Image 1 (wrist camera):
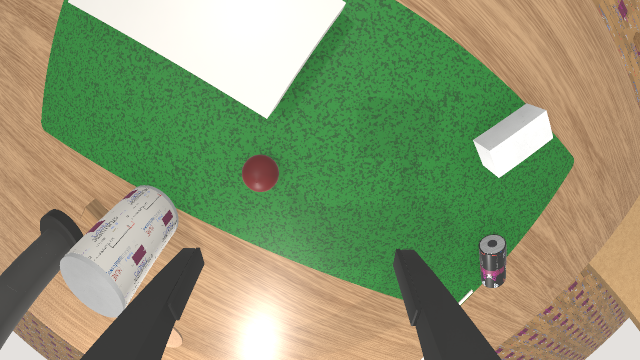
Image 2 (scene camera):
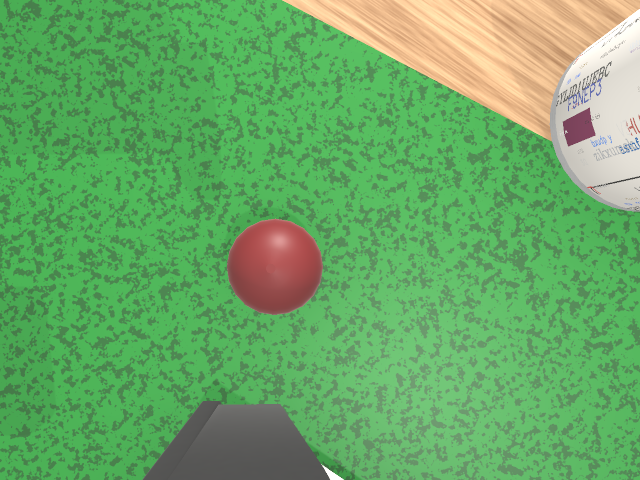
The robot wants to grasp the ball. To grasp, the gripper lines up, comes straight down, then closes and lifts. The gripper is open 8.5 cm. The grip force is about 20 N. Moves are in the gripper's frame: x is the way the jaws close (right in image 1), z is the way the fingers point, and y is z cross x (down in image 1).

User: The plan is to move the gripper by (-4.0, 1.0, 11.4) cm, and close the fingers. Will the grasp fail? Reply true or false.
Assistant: true

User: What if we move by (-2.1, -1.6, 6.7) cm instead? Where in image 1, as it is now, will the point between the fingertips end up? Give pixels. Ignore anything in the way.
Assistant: (268, 165)

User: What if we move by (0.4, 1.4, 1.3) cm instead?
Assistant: (306, 263)

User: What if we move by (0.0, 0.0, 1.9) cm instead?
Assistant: (298, 233)

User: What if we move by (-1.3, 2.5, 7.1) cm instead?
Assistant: (286, 218)

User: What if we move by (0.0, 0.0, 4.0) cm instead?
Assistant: (300, 211)

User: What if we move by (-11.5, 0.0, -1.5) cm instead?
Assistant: (74, 259)

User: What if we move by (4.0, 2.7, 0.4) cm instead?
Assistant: (378, 292)

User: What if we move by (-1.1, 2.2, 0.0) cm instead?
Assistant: (275, 293)
